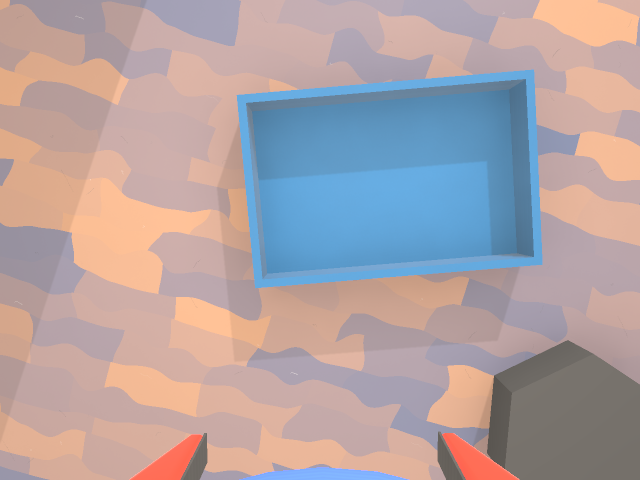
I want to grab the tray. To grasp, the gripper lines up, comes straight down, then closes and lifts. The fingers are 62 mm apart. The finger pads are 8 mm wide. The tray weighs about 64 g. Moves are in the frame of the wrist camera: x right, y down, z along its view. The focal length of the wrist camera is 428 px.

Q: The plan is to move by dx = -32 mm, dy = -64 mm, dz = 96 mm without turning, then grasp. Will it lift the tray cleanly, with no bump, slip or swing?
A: Yes.

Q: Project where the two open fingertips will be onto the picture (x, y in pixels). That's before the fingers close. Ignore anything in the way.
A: (193, 224) and (319, 223)

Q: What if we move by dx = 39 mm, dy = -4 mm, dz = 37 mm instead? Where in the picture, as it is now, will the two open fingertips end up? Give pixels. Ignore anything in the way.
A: (343, 384) and (518, 383)

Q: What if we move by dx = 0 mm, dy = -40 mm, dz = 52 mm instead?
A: (242, 280) and (401, 279)
